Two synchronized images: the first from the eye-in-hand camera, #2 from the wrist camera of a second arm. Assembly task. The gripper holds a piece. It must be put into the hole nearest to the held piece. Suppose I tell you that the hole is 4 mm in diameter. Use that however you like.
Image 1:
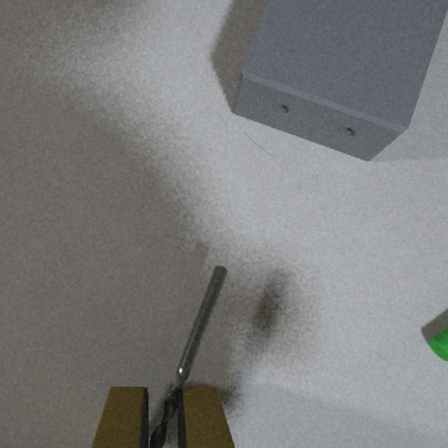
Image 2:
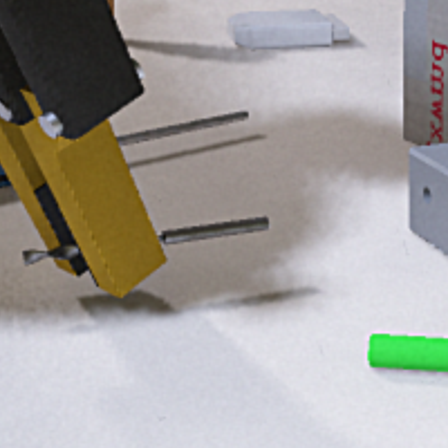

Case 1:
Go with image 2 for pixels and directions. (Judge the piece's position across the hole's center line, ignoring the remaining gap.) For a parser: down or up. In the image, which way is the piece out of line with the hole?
down
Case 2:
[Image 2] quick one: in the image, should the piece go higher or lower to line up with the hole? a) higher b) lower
a
